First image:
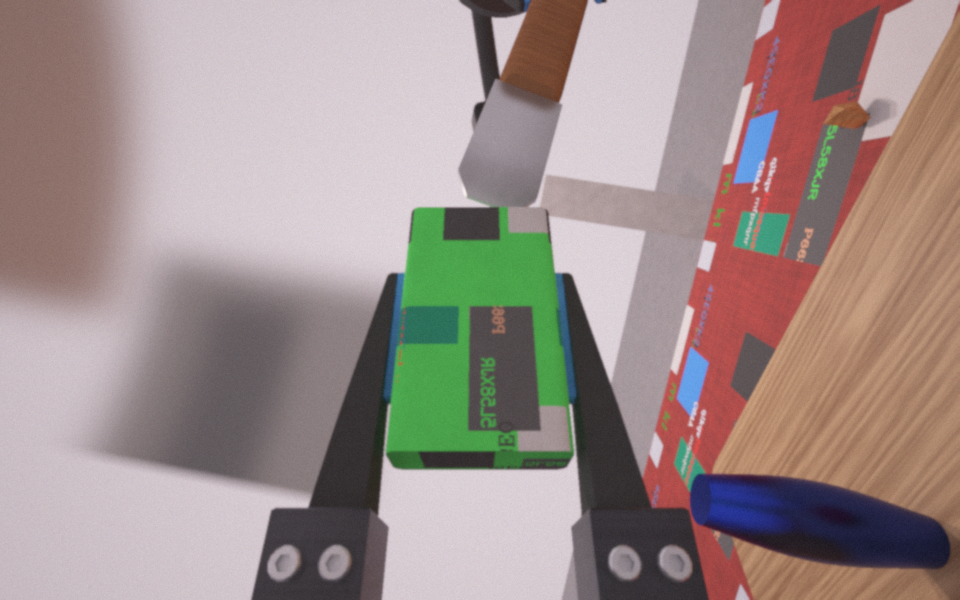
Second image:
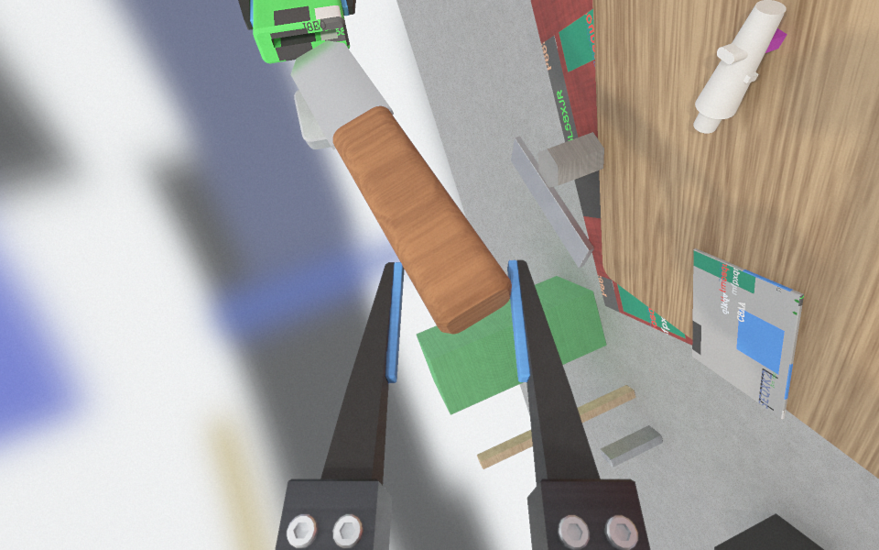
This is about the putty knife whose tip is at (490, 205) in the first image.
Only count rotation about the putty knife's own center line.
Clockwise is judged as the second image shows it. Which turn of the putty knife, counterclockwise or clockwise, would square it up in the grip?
Clockwise
